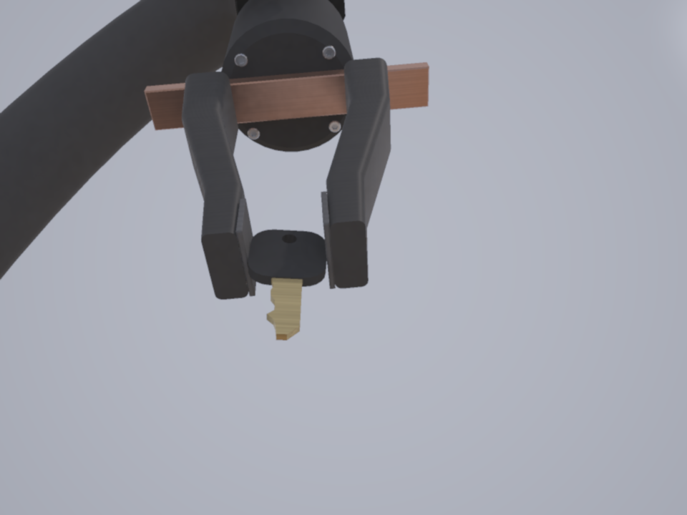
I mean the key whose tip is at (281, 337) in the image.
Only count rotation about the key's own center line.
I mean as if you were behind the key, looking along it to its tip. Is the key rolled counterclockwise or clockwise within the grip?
counterclockwise
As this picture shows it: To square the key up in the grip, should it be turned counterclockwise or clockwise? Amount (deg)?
8.3 deg counterclockwise
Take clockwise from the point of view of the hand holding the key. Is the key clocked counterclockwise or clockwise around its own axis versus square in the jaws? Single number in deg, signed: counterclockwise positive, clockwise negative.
+8.3
